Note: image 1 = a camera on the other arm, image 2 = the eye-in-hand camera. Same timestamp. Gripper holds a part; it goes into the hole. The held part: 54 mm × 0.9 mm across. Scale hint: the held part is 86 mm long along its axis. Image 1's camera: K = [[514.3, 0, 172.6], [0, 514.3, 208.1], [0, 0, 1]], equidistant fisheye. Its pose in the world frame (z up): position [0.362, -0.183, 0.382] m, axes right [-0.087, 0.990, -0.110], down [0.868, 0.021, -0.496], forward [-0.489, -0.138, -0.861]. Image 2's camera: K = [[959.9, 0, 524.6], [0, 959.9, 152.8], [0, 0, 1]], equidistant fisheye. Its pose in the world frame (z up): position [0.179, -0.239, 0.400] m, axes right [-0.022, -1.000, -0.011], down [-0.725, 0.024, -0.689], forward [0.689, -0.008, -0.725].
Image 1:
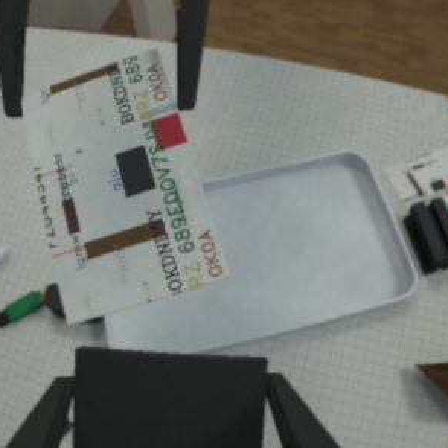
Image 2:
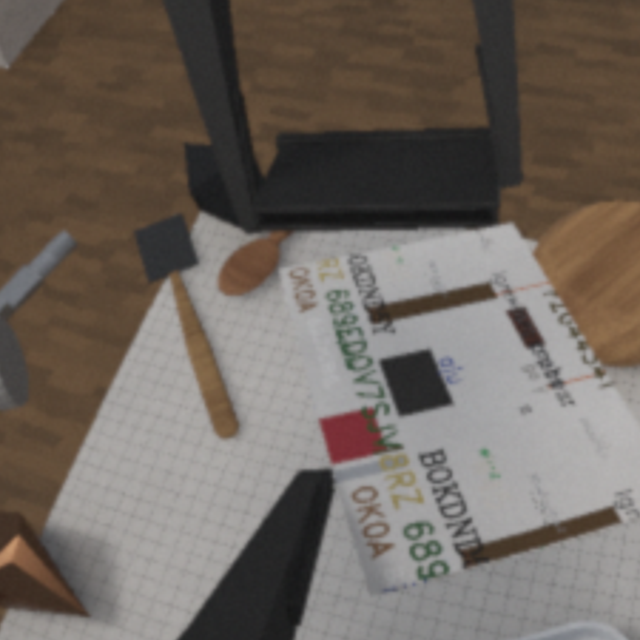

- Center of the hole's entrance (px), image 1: x=170, y=353
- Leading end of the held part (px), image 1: x=147, y=302
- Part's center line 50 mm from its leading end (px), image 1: x=109, y=158
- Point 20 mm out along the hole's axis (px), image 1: x=173, y=290
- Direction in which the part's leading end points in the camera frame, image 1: [0.27, 0.92, -0.29]
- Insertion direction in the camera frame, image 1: [-0.04, 0.99, -0.15]
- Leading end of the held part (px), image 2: x=398, y=247
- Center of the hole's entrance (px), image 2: x=373, y=218
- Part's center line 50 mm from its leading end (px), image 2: x=465, y=400
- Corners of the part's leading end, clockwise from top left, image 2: x=285, y=267, x=506, y=223, x=506, y=226, x=285, y=270
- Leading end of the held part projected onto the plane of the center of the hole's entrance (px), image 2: x=404, y=212
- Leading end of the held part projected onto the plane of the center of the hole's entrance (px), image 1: x=145, y=352
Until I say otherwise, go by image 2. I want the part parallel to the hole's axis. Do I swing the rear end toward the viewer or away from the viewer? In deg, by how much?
0 degrees
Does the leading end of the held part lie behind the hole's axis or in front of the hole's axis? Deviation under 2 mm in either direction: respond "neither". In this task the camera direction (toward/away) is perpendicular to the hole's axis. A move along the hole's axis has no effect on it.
In front
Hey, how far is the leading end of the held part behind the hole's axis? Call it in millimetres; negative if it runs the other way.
-3.6
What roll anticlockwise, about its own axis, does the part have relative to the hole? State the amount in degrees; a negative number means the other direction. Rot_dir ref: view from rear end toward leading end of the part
-1
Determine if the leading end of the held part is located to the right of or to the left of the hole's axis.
Right
